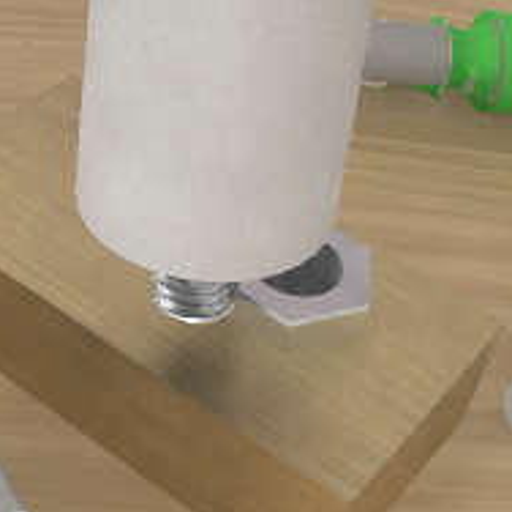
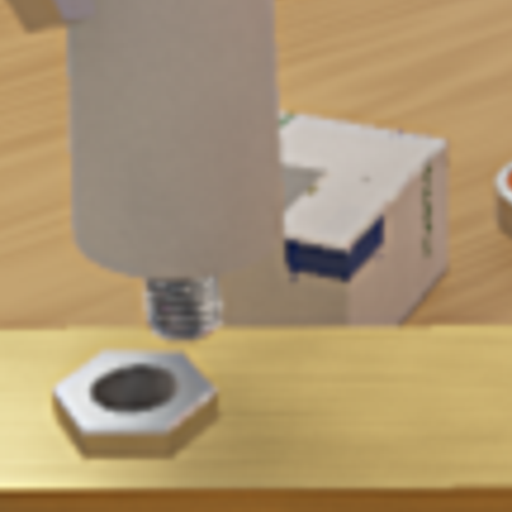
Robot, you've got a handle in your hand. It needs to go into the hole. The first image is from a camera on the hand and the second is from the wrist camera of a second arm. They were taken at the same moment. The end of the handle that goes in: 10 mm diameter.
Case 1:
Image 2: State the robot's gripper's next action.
Shift the handle 7 mm left and 13 mm closer to the camera. Then guide it straight in.
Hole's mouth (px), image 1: (296, 263)
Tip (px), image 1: (194, 296)
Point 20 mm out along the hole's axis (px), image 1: (327, 129)
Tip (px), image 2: (183, 324)
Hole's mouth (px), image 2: (134, 388)
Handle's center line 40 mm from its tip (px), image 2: (172, 46)
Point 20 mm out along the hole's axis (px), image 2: (122, 249)
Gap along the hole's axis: 1 mm
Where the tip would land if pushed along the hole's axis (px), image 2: (184, 330)
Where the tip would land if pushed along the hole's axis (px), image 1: (193, 302)
